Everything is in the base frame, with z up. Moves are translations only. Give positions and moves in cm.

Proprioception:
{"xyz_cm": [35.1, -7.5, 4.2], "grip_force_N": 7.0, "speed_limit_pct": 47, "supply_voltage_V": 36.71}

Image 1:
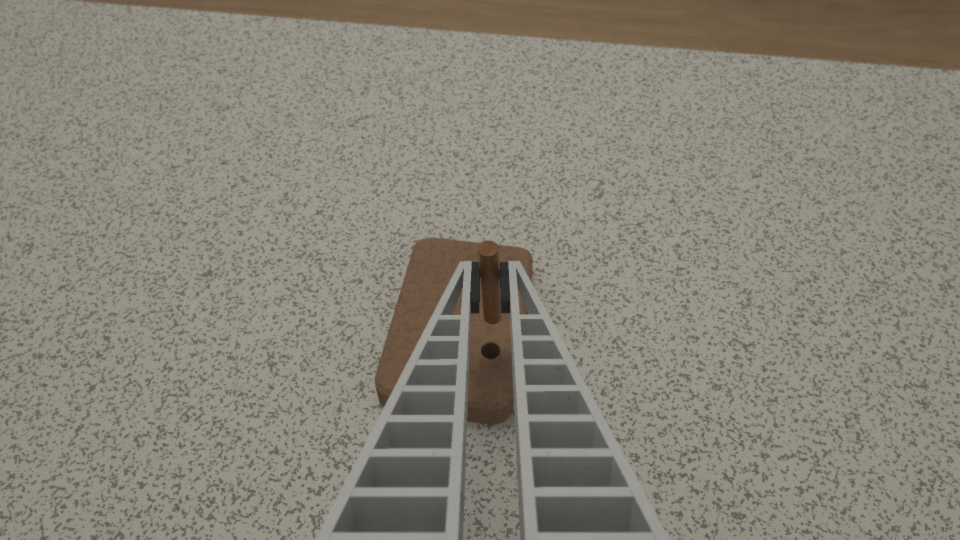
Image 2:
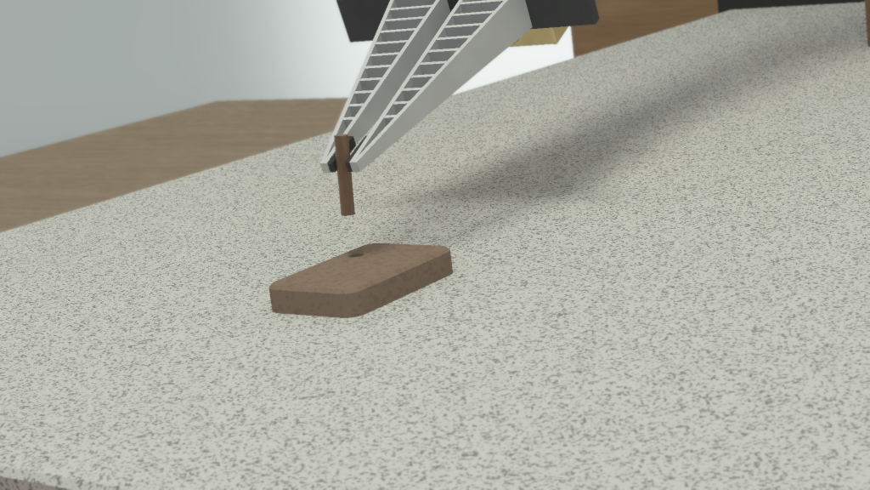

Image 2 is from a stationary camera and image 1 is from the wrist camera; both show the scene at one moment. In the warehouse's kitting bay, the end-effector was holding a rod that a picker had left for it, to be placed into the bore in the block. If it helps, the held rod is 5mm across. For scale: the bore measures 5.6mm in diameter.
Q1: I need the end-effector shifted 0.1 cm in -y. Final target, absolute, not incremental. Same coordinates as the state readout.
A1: [35.1, -7.6, 4.2]
